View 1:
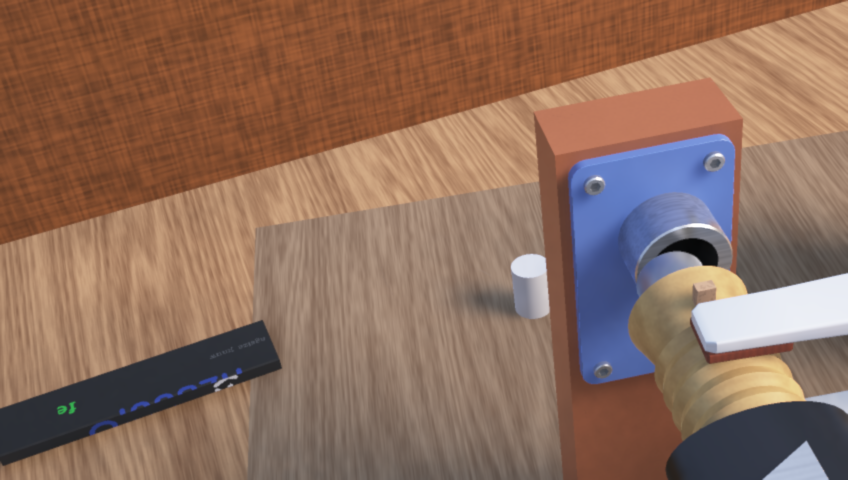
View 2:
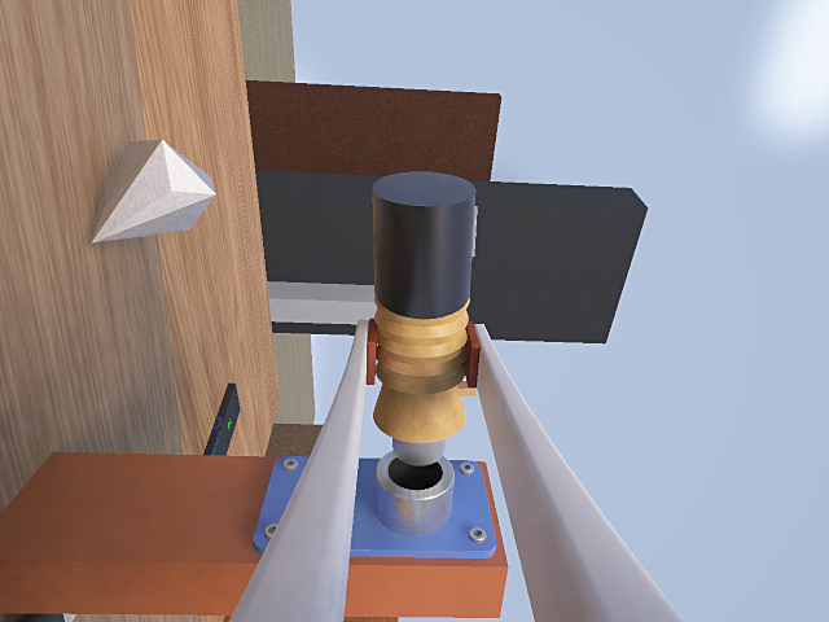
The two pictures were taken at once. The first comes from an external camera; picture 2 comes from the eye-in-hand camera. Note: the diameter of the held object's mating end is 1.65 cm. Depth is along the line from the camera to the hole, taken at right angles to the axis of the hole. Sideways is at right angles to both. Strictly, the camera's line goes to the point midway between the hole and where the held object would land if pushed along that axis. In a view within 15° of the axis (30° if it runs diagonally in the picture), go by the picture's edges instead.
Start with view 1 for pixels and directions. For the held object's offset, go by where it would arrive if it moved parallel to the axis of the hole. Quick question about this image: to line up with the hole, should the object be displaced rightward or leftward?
It should be displaced rightward.

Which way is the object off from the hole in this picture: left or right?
left

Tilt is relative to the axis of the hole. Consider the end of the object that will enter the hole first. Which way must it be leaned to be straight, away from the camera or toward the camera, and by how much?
Away from the camera, 2°

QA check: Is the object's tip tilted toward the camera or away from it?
The tip is tilted 2° toward the camera.

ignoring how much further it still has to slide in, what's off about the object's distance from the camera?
it's too close

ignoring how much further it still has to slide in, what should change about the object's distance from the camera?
make it farther
